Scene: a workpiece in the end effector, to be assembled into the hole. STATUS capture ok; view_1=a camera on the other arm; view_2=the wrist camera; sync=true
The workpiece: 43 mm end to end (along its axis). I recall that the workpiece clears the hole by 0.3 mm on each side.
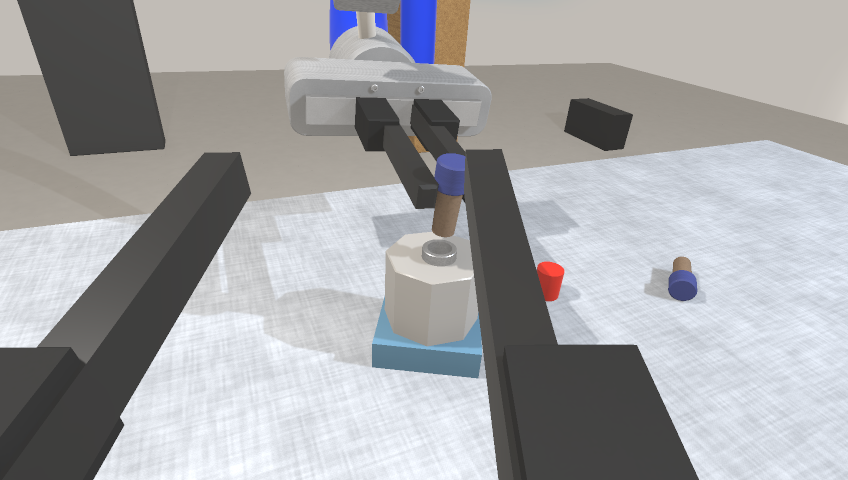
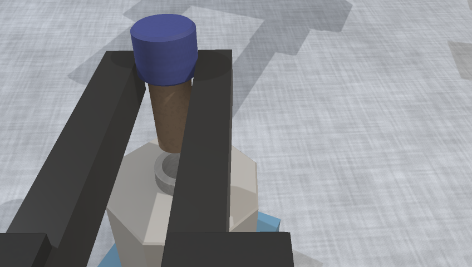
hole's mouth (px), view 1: (439, 247)
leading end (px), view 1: (443, 230)
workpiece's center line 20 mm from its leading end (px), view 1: (448, 200)
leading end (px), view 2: (177, 141)
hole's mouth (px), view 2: (181, 164)
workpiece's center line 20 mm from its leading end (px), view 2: (171, 93)
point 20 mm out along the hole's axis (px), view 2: (178, 123)
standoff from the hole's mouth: 11.3 mm
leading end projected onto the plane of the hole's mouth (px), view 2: (178, 163)
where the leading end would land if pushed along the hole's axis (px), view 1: (441, 247)

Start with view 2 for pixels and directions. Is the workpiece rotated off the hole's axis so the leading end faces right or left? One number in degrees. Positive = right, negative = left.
1.7

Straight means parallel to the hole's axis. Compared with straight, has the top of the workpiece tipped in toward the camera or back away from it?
It has tipped 6.0 degrees back away from the camera.

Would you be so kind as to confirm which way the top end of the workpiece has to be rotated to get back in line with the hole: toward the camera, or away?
Toward

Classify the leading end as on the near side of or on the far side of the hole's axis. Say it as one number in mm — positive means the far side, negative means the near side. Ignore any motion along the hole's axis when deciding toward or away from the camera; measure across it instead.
0.5

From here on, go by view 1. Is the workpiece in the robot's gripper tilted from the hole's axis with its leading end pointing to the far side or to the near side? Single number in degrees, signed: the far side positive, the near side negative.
4.2

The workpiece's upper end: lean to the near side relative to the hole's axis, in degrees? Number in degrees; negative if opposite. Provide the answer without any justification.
4.2
